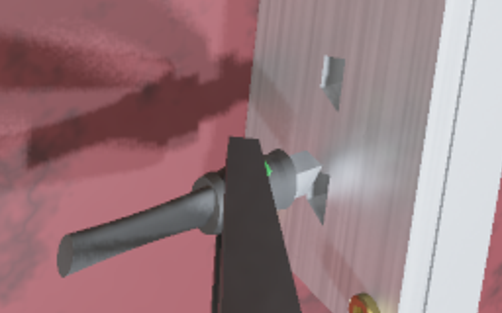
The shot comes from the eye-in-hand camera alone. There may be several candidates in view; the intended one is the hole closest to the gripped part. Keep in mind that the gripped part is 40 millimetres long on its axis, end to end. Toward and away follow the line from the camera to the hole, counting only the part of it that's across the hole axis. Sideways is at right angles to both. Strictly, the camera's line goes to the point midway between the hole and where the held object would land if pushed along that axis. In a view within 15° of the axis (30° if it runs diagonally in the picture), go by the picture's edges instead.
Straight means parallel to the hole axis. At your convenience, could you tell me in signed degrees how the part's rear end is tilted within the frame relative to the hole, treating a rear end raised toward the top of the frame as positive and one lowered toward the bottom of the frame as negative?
-2.9°

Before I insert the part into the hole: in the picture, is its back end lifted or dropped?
Dropped

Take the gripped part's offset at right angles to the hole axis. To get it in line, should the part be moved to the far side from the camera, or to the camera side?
To the far side from the camera, 2.1 mm.

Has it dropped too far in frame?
No

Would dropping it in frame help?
Yes

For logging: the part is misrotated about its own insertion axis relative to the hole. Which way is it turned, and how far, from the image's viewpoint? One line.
clockwise 24.3 degrees

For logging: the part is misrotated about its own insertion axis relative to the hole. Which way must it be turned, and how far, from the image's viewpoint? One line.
counterclockwise 24.3 degrees

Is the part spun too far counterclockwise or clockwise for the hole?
Clockwise

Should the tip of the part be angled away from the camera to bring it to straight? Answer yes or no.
yes
